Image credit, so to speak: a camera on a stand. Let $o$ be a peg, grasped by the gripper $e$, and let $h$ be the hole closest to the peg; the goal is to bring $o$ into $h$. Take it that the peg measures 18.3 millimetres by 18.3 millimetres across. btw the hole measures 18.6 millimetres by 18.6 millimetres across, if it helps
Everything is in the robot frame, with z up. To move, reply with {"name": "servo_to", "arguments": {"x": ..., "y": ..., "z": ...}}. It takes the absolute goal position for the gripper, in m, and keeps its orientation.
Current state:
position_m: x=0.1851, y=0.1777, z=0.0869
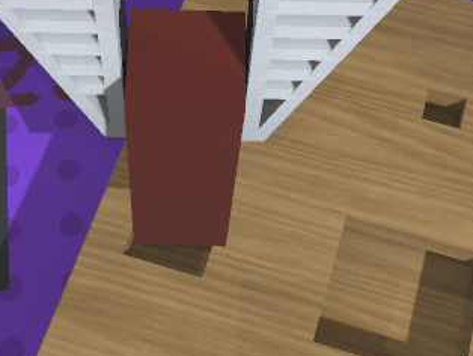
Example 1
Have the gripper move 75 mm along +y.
{"name": "servo_to", "arguments": {"x": 0.1851, "y": 0.2527, "z": 0.0869}}

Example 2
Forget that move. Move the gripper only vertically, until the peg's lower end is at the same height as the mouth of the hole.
{"name": "servo_to", "arguments": {"x": 0.1851, "y": 0.1777, "z": 0.0625}}
